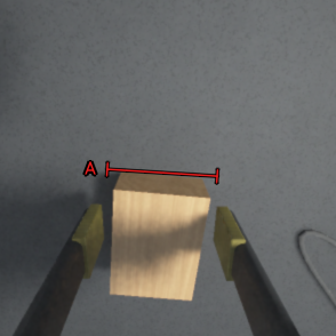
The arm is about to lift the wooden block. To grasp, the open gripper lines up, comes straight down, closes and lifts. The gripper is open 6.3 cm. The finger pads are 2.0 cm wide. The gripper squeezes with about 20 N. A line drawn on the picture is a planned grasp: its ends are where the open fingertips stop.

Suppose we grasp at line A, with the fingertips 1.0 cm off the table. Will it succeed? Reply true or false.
true
